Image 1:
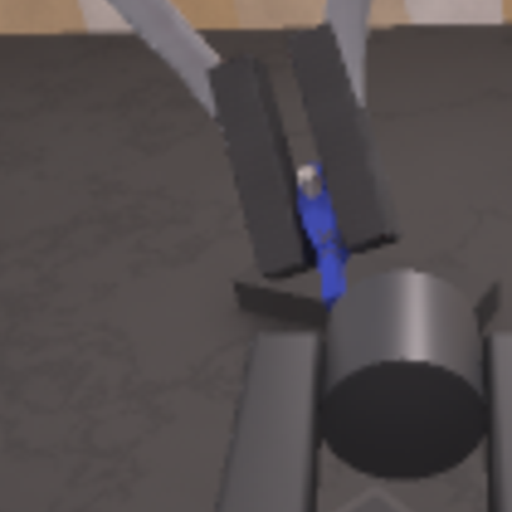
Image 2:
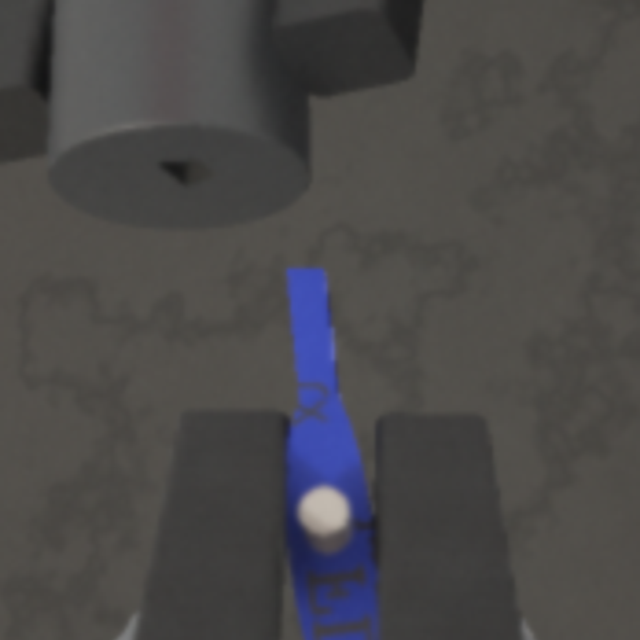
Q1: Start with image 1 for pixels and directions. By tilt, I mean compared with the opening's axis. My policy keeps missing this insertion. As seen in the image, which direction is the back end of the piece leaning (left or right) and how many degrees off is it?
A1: Left, 7 degrees
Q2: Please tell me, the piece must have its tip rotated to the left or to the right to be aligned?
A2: To the left.
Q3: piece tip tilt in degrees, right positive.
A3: 7
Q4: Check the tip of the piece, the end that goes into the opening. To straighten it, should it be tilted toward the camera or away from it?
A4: Toward the camera
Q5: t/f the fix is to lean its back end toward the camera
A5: false
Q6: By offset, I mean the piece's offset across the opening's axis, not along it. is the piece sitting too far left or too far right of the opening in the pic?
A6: too far left
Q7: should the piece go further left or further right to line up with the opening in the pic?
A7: further right
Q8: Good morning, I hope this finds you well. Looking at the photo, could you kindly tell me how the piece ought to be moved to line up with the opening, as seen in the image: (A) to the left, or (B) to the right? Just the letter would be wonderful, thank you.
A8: B
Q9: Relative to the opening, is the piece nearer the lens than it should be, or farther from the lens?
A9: Farther
